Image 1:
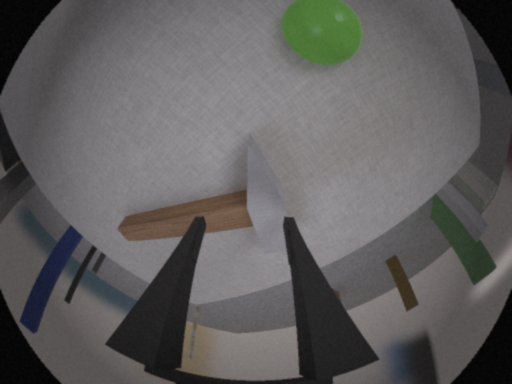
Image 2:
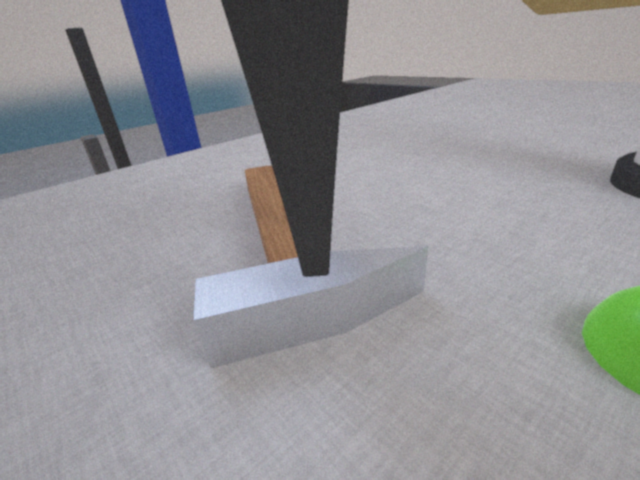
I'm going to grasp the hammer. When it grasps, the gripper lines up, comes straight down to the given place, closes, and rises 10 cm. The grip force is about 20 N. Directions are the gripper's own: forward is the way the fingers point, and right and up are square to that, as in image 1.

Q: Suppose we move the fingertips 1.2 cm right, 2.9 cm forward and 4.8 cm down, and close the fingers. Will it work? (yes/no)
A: no

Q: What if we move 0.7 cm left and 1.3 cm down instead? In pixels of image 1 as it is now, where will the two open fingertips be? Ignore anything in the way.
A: (201, 231) and (274, 232)

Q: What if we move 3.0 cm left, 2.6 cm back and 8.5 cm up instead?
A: (118, 134) and (236, 118)
